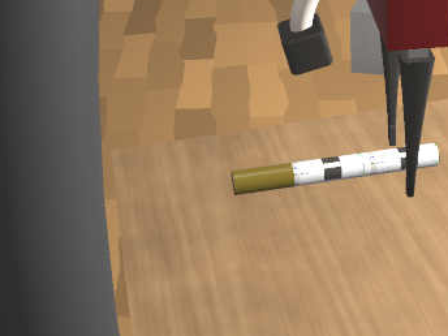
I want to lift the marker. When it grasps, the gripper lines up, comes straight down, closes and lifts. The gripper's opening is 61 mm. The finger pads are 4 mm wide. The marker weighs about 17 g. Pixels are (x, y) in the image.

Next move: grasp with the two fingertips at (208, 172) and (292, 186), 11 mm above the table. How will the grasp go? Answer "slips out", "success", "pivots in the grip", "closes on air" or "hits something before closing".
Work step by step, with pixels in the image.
Way in: clear.
The fingers overlap it by 5 mm from their tips.
They meet a corner or a slope.
That's too steep for friction to hold.
Answer: slips out
